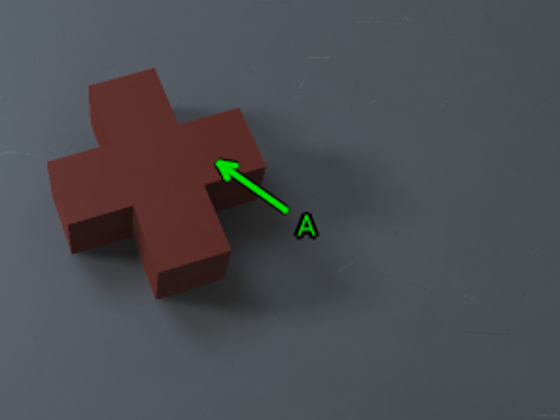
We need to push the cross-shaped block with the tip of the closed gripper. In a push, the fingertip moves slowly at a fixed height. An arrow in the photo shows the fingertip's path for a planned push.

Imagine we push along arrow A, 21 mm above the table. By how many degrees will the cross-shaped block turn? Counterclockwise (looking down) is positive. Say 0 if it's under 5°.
20
